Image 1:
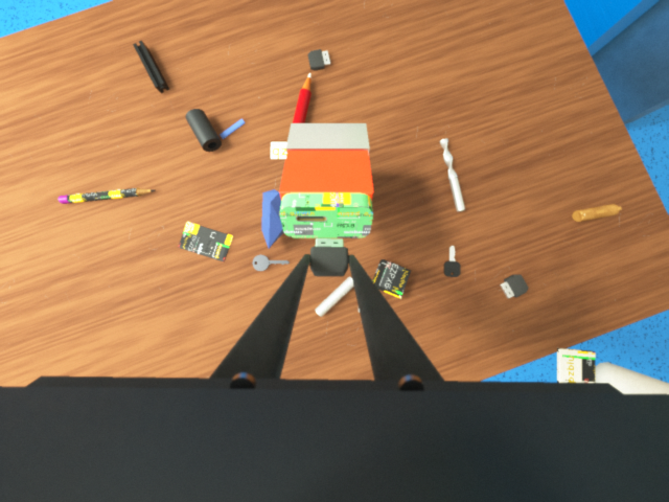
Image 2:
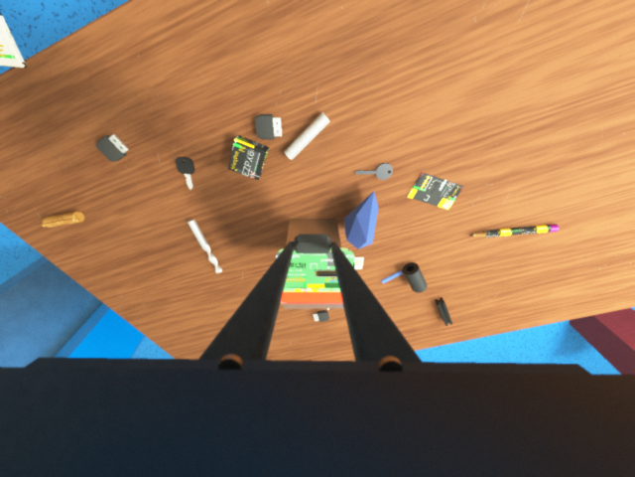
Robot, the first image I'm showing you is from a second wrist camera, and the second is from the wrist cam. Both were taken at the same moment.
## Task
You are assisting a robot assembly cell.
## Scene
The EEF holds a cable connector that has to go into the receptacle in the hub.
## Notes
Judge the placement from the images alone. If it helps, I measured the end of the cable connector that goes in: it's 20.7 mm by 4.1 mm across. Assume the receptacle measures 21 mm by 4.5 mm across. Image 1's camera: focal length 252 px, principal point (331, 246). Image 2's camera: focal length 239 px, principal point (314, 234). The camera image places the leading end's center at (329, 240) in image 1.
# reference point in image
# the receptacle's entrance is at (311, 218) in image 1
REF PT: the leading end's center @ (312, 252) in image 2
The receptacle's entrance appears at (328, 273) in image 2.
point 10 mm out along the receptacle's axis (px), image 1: (310, 229)
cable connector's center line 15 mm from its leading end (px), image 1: (329, 256)
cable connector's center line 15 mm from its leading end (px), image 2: (312, 245)
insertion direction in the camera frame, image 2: [-0.01, 0.42, 0.91]
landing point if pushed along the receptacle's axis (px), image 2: (312, 255)
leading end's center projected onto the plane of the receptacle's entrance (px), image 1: (329, 232)
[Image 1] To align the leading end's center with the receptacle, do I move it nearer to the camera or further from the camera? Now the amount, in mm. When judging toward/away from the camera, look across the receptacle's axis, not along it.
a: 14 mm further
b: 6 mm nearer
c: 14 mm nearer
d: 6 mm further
c
